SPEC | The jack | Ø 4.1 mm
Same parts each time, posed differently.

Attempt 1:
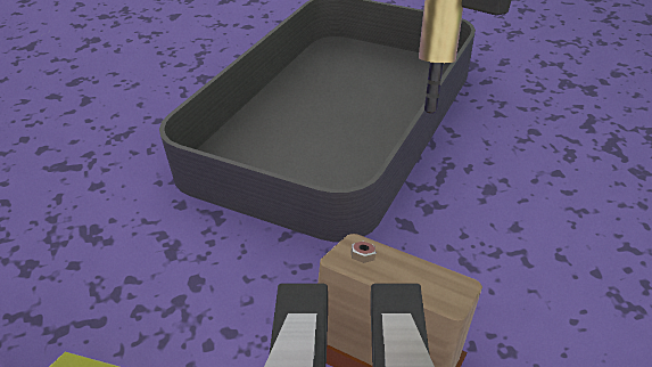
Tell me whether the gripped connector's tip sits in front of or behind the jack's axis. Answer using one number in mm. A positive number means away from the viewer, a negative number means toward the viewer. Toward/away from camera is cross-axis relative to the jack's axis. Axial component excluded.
-24.0
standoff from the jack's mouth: 62.8 mm

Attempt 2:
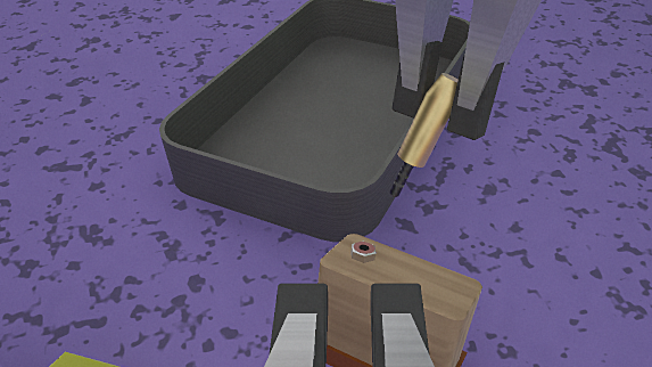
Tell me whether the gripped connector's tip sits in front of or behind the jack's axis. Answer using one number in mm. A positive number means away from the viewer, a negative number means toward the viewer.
-5.9
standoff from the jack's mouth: 26.7 mm

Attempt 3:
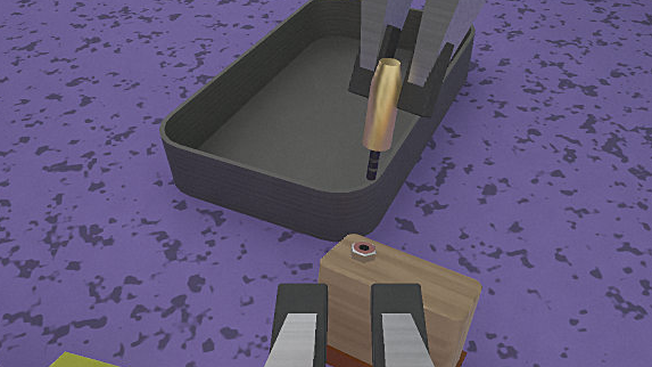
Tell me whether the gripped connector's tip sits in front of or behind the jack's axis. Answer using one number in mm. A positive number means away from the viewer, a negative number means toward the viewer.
+4.0
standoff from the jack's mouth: 26.5 mm

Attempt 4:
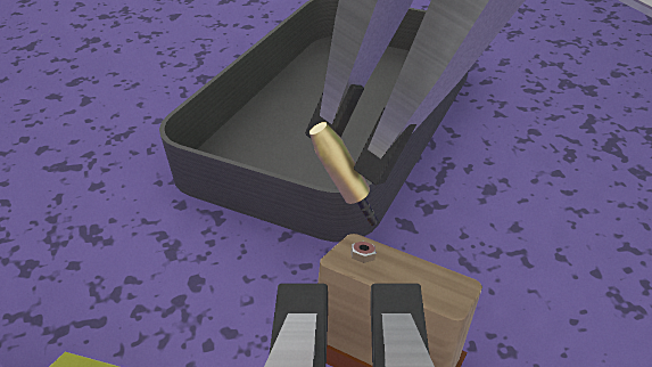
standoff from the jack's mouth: 11.0 mm

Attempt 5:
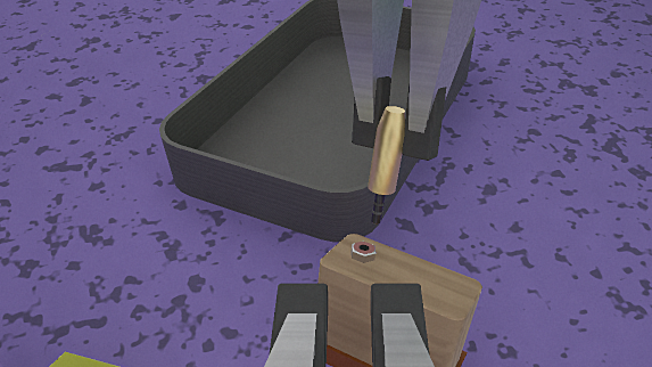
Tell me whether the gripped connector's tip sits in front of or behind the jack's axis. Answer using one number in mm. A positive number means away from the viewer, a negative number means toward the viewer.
-0.2
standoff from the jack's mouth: 11.7 mm
